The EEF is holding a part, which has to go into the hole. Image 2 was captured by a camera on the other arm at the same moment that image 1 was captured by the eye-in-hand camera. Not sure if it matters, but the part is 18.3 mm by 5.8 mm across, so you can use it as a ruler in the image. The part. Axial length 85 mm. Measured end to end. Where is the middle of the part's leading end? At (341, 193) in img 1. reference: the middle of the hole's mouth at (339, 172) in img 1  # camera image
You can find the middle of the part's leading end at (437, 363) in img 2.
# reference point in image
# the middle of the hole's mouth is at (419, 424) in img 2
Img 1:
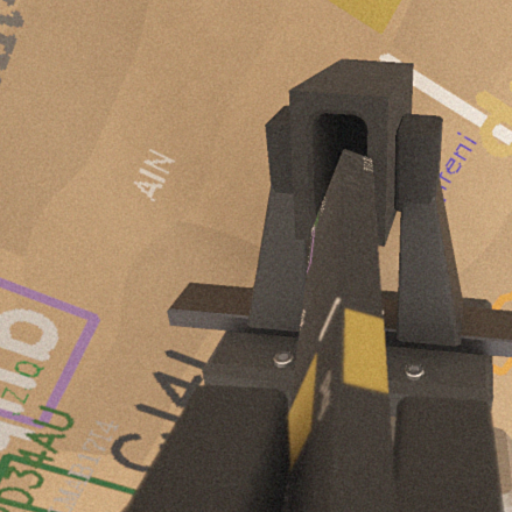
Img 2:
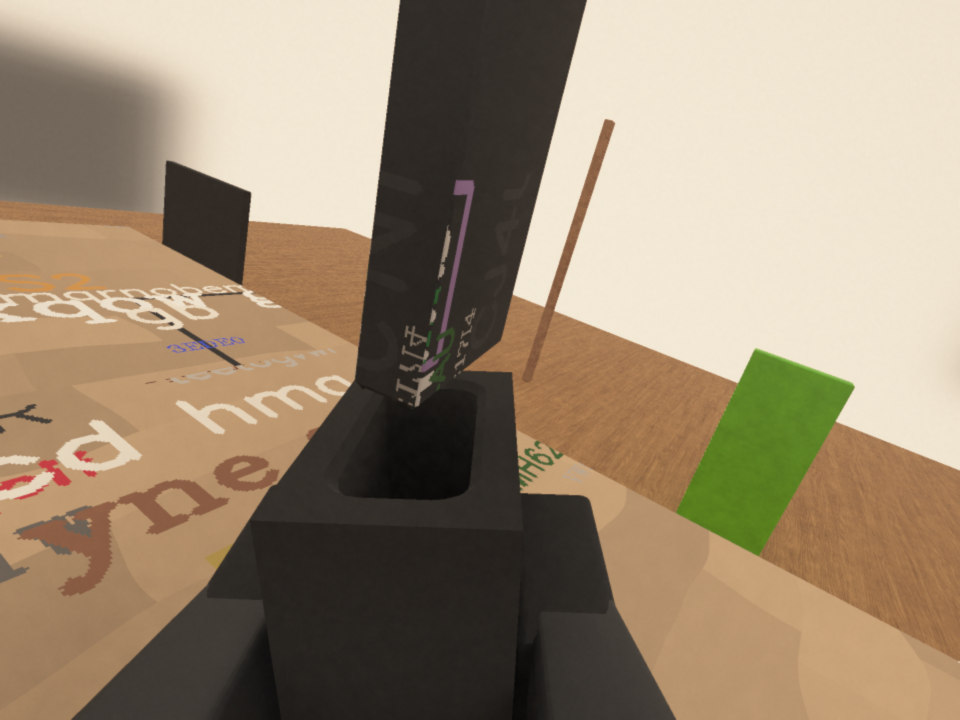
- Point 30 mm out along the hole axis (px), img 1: (297, 230)
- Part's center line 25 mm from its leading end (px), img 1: (338, 262)
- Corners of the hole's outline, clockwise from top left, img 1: (310, 113), (367, 116), (365, 227), (313, 223)
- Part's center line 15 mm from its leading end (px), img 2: (469, 201)
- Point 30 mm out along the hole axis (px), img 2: (412, 94)
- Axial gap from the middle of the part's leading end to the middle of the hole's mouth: 7.3 mm
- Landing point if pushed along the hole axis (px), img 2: (437, 433)
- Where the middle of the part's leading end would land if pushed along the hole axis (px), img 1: (349, 181)
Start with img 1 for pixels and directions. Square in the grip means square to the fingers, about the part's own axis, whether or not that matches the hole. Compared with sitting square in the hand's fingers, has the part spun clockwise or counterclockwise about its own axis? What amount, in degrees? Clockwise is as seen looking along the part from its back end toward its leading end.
Clockwise, 21.2°
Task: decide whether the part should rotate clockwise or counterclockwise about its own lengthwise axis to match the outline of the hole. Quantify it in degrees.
Counterclockwise, 21.0°
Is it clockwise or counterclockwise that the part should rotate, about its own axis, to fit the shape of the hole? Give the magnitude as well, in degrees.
Counterclockwise, 21.0°
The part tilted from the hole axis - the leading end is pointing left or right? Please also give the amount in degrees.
Left, 10.9°
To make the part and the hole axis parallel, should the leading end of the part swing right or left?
Right
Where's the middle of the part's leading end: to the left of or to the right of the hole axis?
Right
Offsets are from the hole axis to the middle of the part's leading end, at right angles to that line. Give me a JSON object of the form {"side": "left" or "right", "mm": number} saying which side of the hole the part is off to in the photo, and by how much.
{"side": "right", "mm": 2.0}
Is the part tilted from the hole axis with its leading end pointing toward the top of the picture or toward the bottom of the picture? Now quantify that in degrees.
Up, 6.2°
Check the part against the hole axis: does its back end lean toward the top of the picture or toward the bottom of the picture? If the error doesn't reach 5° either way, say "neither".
Down
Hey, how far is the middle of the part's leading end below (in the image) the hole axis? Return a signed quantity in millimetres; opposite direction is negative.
1.9
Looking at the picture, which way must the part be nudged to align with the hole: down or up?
Up
